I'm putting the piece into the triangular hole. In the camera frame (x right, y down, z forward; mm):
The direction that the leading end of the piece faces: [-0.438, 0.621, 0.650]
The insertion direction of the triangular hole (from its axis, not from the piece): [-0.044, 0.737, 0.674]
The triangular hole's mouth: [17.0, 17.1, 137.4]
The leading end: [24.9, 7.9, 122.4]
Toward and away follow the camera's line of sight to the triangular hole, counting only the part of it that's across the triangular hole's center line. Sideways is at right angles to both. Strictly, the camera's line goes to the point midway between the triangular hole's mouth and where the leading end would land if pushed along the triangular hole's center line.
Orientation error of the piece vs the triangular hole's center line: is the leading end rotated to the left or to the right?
Left

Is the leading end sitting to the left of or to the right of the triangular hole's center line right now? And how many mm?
Right, 8.2 mm

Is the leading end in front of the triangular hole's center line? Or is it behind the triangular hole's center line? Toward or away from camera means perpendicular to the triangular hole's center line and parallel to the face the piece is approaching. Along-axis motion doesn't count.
In front
